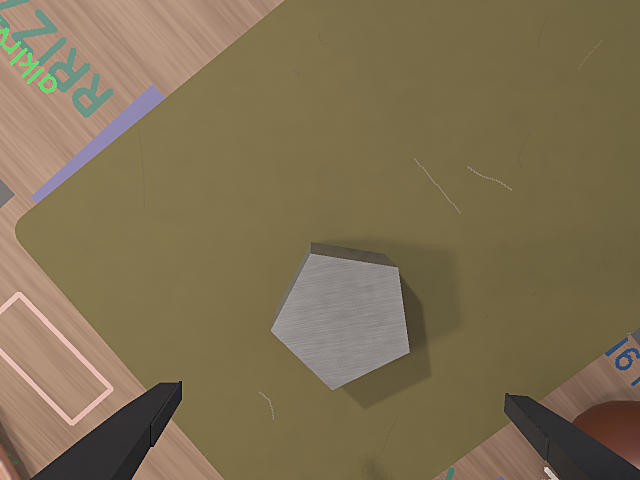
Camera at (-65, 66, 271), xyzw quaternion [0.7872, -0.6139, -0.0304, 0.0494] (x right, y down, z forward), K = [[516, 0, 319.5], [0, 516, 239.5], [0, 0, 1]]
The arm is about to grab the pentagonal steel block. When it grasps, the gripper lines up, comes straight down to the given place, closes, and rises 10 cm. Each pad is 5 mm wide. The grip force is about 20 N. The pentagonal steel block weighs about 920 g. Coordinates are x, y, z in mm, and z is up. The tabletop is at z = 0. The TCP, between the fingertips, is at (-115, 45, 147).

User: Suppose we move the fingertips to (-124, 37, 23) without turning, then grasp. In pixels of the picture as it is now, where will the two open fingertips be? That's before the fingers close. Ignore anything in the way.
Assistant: (259, 309) and (424, 315)

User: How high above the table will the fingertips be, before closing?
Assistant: 23 mm

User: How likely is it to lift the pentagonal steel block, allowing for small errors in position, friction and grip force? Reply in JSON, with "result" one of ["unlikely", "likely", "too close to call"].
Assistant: {"result": "likely"}

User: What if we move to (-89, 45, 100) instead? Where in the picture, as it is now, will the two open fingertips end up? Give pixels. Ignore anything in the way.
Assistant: (234, 261) and (474, 271)

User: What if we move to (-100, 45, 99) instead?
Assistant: (227, 290) and (465, 300)
